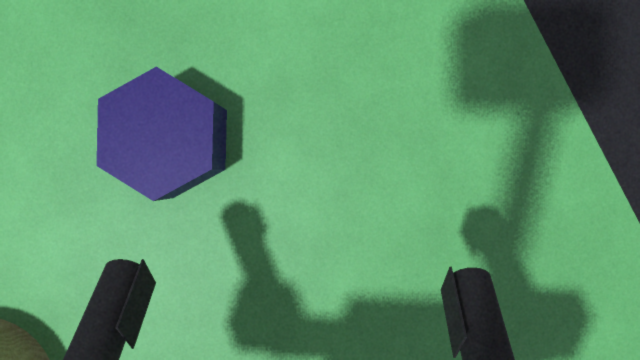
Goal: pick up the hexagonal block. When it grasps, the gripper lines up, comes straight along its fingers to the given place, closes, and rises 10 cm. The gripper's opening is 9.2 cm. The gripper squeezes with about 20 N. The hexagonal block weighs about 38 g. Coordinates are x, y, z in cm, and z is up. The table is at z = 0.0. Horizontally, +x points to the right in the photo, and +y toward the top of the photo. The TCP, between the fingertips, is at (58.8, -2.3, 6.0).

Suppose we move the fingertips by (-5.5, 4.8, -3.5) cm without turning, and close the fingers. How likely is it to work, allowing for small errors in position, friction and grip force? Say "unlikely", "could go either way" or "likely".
could go either way

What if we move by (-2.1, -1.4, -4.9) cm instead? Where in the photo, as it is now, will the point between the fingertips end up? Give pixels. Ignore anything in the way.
(257, 280)

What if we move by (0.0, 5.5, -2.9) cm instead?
(302, 113)

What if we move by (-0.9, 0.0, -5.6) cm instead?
(286, 245)

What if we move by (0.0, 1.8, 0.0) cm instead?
(296, 216)

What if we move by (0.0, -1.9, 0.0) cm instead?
(296, 336)

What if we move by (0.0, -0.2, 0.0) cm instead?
(296, 280)

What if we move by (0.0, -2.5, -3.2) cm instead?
(302, 319)
